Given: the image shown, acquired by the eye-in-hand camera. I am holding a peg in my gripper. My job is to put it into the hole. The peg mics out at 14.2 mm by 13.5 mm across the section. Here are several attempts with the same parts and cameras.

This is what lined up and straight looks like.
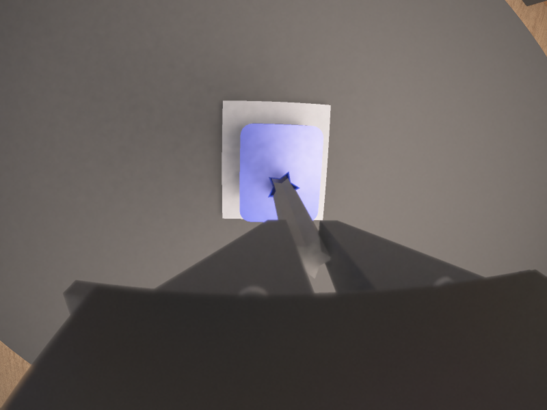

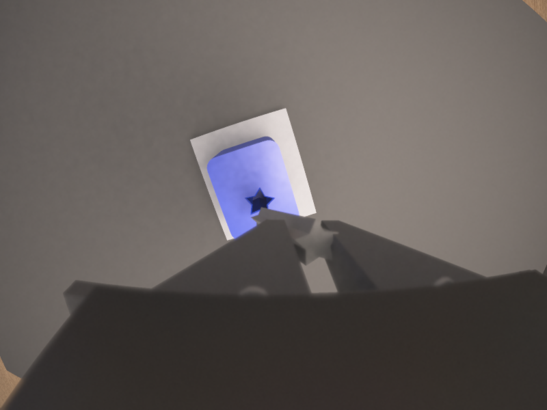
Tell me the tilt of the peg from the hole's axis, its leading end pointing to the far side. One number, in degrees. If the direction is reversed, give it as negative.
14
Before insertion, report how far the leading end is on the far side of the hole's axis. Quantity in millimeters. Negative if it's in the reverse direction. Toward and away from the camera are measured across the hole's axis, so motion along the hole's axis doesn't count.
4
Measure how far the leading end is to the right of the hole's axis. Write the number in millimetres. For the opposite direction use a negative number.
1

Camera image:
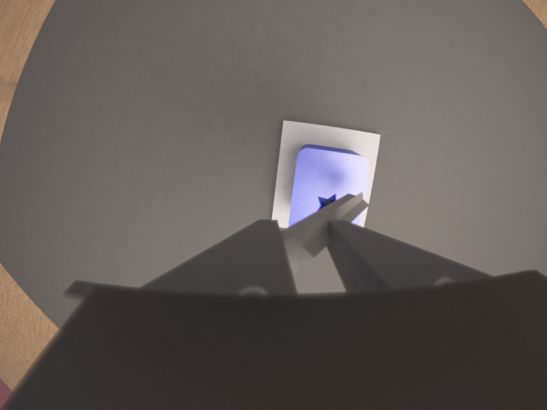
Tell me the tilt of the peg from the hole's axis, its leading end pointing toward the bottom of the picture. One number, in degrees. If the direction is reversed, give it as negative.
3
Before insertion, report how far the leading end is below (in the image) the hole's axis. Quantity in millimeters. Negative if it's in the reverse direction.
-11
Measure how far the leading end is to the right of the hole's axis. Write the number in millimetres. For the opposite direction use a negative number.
15

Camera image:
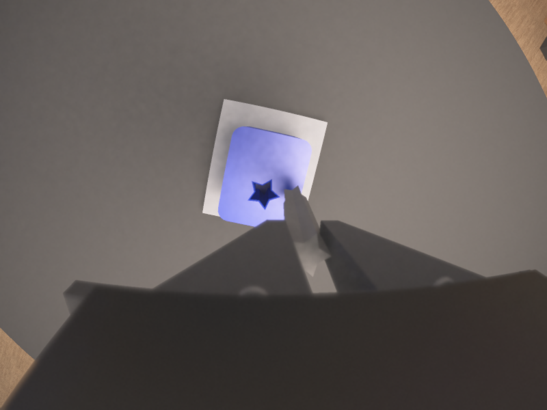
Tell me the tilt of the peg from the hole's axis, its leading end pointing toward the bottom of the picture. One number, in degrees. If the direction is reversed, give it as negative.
3
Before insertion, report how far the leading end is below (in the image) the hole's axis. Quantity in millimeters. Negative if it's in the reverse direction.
0
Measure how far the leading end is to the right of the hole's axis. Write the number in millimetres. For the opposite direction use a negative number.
18

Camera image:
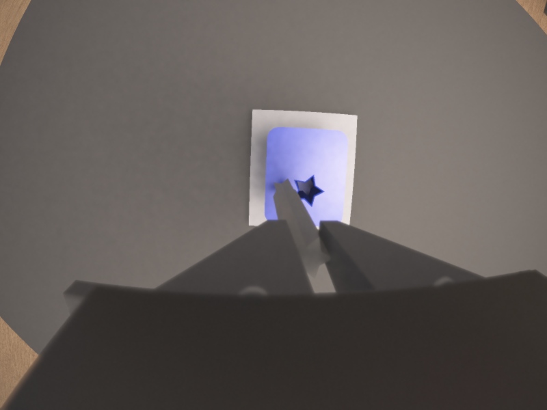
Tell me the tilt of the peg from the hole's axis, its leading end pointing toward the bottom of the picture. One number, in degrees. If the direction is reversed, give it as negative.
-5
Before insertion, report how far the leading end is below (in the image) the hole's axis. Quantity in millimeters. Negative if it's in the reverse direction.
-1
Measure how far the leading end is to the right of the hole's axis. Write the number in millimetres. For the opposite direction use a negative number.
-15

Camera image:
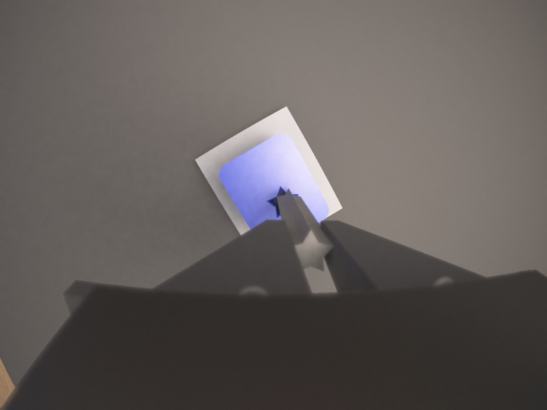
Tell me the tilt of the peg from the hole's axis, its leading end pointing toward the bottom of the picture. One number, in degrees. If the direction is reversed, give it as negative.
-1
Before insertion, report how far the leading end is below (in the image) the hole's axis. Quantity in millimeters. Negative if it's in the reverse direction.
-2
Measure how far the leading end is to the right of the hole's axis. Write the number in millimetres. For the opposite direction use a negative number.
2
